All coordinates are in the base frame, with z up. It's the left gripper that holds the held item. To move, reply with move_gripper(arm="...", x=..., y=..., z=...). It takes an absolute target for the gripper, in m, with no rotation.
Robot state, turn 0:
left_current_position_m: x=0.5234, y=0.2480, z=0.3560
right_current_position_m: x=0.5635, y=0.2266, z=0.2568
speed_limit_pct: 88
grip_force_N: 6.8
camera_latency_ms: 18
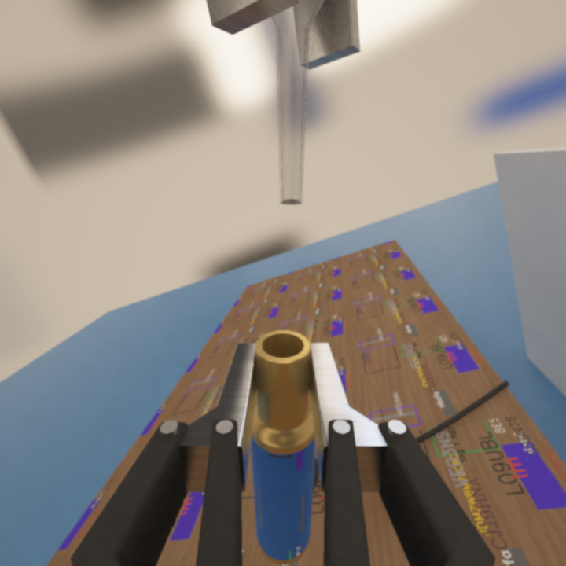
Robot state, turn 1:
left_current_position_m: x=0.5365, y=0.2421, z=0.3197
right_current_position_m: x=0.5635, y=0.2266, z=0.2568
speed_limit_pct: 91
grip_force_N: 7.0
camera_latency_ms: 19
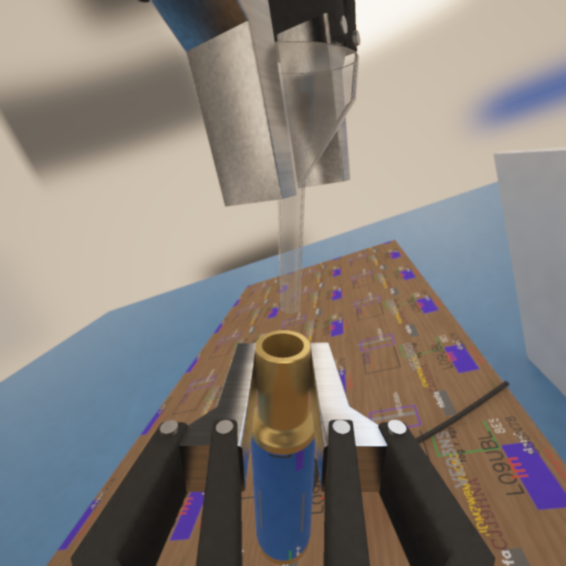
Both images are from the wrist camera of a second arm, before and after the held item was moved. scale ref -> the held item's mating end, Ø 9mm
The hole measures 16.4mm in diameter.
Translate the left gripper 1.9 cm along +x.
move_gripper(arm="left", x=0.5555, y=0.2421, z=0.3197)
